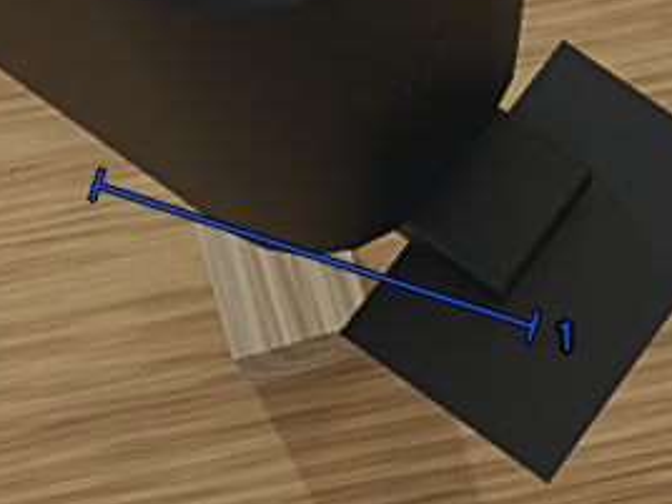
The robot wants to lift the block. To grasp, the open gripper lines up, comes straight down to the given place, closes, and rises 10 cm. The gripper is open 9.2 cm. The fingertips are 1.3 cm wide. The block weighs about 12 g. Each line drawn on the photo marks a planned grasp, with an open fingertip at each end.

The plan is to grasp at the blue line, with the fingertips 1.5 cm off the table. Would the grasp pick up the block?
Yes
